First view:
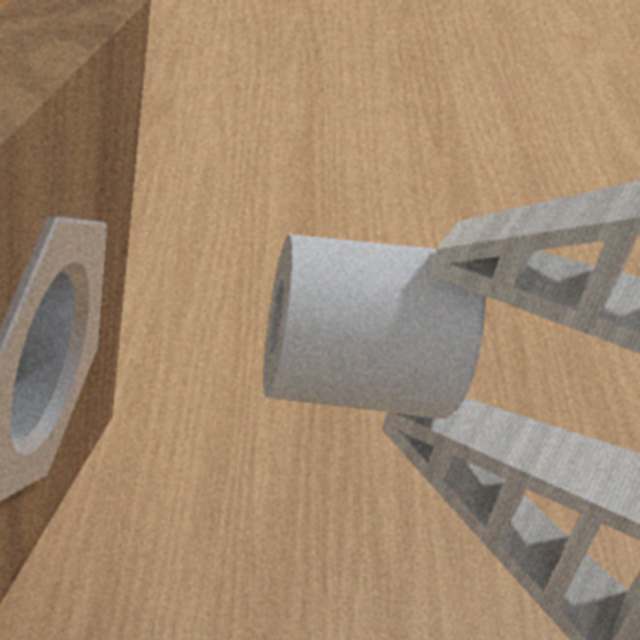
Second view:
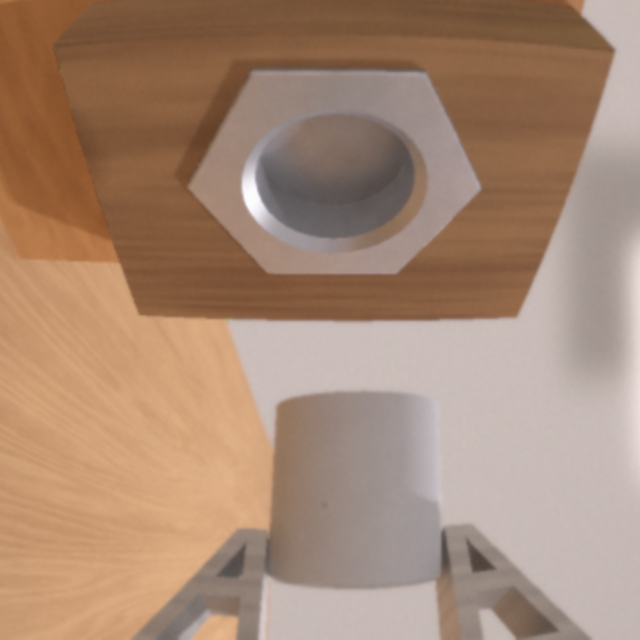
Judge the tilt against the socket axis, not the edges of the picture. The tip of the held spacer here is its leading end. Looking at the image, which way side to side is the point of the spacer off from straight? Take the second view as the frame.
Right

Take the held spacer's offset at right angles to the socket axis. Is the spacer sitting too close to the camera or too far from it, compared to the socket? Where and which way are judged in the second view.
Too far

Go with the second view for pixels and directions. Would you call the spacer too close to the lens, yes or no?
No

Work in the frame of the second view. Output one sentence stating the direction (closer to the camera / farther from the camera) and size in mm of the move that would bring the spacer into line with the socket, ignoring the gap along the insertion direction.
Move it 22.1 mm closer to the camera.

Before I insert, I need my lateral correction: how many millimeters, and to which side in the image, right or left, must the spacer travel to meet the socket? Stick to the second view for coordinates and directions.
2.2 mm, left

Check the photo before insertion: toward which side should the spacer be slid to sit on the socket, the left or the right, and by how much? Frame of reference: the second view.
The left, 2.2 mm

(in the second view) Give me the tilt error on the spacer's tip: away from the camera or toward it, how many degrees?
Toward the camera, 15°

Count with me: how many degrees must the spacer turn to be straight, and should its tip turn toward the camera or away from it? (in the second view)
15 degrees, away from the camera.
